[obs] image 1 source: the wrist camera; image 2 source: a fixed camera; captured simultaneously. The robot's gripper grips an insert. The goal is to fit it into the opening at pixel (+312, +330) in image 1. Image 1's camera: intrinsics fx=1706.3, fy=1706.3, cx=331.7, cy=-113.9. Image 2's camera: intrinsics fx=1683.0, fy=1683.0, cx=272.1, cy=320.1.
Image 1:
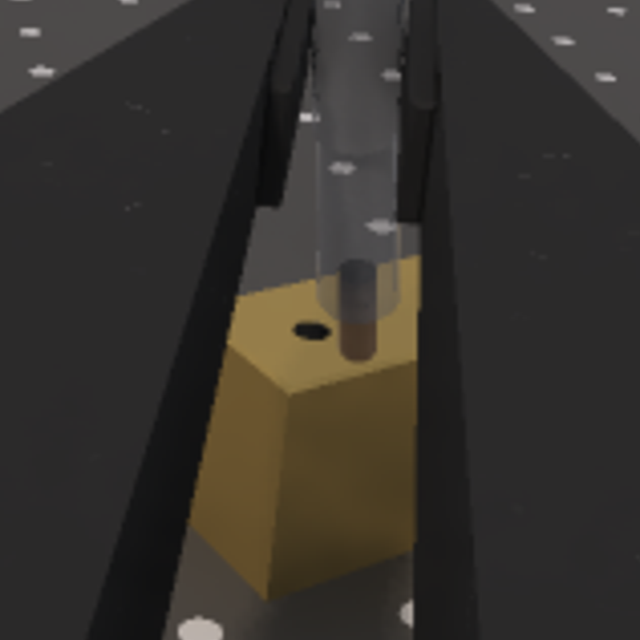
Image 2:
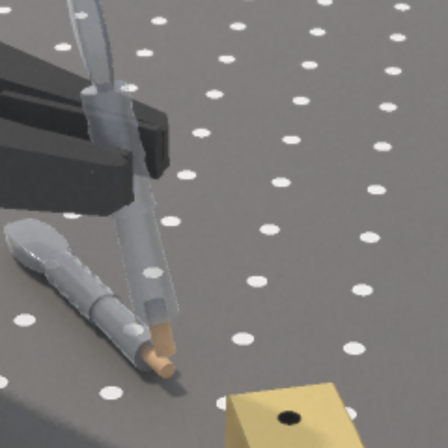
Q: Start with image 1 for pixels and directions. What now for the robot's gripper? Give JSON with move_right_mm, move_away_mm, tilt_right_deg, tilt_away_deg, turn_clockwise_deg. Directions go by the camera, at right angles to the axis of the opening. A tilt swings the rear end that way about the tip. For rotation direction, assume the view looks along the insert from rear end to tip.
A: {"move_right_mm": -5.3, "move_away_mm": 23.2, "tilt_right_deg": 5, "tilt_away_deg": 16, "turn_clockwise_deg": 0}
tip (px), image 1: x=357, y=349
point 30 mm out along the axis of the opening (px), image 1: x=338, y=91
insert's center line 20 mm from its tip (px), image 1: x=357, y=197
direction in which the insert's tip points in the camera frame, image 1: [0.01, 0.88, 0.48]
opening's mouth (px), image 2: x=289, y=417
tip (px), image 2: x=166, y=353
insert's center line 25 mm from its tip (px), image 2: x=136, y=228
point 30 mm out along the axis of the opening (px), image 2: x=294, y=281
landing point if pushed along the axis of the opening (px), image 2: x=166, y=399
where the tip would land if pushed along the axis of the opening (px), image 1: x=347, y=441
